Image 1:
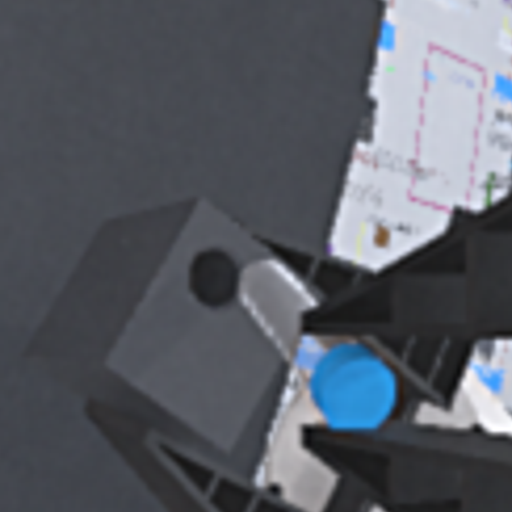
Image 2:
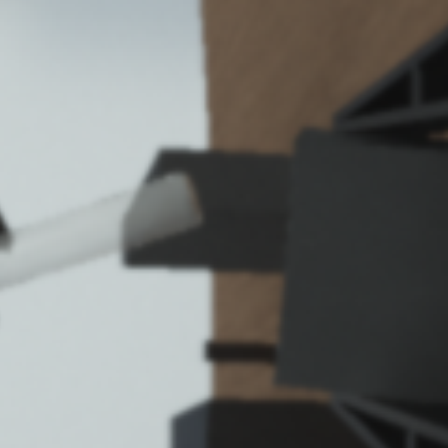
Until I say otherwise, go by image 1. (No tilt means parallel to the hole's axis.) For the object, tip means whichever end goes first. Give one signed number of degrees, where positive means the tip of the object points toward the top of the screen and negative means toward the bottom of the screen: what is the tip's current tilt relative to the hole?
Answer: 19

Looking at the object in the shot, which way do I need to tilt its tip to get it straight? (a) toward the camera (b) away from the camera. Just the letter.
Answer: a

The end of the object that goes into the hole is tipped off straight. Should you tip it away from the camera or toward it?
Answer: toward

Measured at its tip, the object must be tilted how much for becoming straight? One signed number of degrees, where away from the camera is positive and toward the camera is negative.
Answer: -12°

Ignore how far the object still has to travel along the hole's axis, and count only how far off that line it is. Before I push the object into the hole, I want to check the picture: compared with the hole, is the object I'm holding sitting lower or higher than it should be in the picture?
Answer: lower

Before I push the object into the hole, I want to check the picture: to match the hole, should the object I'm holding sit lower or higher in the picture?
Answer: higher

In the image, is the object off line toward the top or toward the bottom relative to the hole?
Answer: Toward the bottom
